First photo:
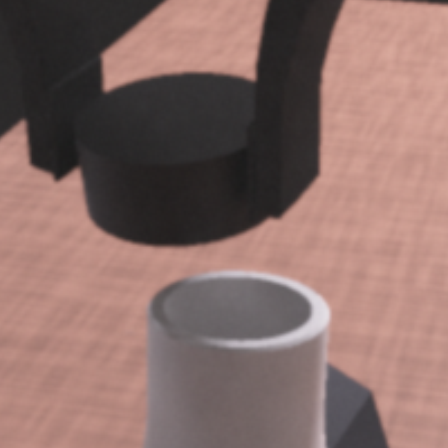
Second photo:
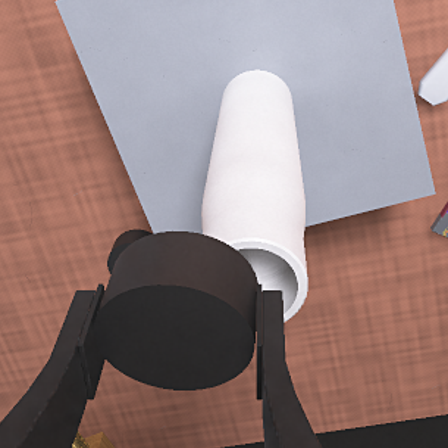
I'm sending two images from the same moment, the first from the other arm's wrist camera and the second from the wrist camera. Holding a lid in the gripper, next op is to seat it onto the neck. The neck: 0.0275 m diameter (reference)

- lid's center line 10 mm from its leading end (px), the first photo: [180, 138]
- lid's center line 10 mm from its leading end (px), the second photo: [177, 324]

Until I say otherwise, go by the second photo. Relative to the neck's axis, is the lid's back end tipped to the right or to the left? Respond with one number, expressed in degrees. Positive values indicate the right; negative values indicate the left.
-1.4

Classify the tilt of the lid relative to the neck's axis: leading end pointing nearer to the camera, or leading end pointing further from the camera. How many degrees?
nearer, 9.8°

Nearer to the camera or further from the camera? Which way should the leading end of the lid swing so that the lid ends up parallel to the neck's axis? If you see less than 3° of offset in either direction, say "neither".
further
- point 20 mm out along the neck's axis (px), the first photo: [241, 182]
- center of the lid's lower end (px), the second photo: [185, 284]
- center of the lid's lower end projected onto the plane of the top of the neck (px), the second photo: [192, 251]
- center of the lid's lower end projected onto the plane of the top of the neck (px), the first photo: [186, 264]
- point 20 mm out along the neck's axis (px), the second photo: [249, 352]

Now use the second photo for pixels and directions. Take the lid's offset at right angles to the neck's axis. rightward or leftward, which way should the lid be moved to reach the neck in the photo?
rightward

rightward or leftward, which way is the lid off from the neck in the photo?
leftward
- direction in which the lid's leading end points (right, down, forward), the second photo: [0.05, -0.49, 0.87]
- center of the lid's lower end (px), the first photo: [187, 196]
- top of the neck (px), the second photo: [251, 287]

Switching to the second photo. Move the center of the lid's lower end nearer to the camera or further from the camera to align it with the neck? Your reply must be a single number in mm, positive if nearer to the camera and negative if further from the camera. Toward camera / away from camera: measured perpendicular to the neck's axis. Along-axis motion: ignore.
-8.7

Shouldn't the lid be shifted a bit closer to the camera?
No
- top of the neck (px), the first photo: [238, 307]
